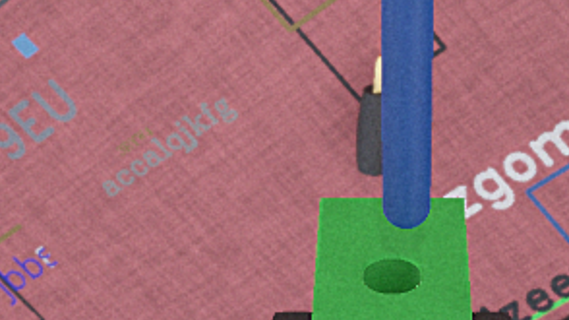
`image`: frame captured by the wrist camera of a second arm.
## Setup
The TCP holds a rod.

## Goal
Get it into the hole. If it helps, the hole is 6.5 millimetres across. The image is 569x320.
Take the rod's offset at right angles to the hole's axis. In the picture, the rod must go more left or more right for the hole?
More left
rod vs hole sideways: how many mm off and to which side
1.6 mm, right
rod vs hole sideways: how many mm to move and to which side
1.6 mm, left
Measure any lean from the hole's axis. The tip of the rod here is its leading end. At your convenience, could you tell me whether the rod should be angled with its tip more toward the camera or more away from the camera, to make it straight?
Toward
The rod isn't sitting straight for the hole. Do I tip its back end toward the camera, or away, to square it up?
Away
